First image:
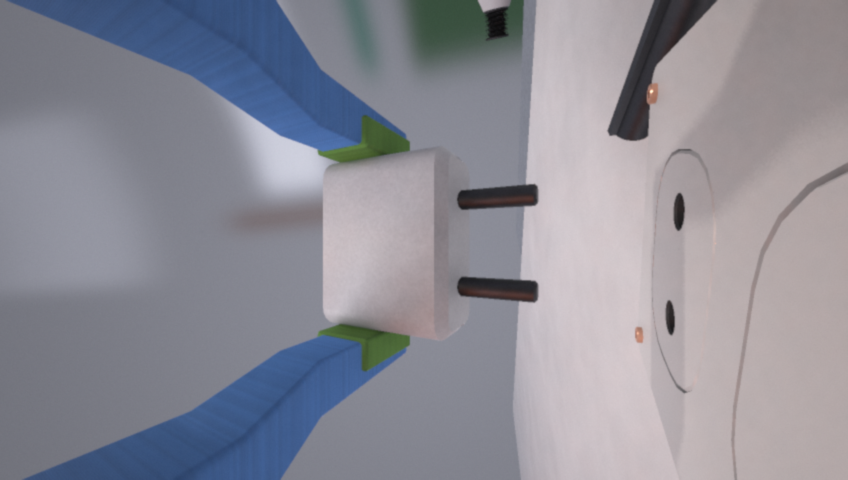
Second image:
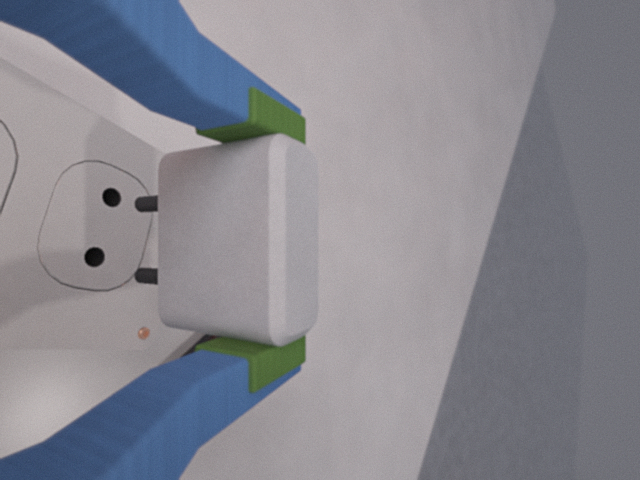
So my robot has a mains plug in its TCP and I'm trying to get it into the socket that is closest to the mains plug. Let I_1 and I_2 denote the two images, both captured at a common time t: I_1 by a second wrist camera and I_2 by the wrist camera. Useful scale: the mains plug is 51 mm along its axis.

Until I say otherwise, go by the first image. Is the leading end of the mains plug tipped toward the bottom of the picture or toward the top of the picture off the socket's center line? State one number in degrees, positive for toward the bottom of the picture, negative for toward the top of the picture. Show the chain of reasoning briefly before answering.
Leading end at (537, 243)
50 mm back along its center line: (343, 243)
If it were straight, that would be at (343, 243)
The difference has a component of 0.0 px toward the top of the picture
At about 3.64 px/mm, that's 0.0 / 3.64 = 0.0 mm
Its tail end leans asin(0.0 / 50) = 0° that way
Final answer: 0
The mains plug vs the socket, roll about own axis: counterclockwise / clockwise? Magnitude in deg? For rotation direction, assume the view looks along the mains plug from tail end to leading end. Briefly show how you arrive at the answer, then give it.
Across its leading end, its midline runs from (537, 183) to (537, 302)
Matched to the socket, that would run from (535, 183) to (539, 297)
So it's rolled about 16° counterclockwise
Final answer: 16° counterclockwise
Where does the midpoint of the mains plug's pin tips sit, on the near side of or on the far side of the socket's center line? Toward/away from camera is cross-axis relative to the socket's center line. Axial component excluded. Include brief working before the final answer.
The first image: leading end at (537, 243), socket at (674, 267)
The second image: leading end at (140, 240), socket at (103, 226)
Let g be the gap along the axis, d the offset away from the first image's camera, and s the offset downward in the first image
s ≈ -4.0 mm
In the first image it looks 20.2 mm out along the axis: 0.98 g + 0.22 d + 0.01 s = 20.2
In the second image it looks 8.3 mm out along the axis: 0.51 g + 0.86 d + 0.03 s = 8.3
Solving: g = 21.3 mm, d = -2.8 mm
Final answer: Near side
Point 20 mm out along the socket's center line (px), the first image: (546, 263)
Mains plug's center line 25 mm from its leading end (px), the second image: (209, 240)
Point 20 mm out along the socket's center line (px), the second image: (146, 225)
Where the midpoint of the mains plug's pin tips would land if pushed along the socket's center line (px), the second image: (93, 240)
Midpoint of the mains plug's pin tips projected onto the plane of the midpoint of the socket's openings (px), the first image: (679, 243)
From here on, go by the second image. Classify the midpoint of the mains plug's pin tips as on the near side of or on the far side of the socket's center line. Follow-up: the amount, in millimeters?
3.0 mm to the near side
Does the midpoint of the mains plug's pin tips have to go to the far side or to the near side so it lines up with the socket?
Far side
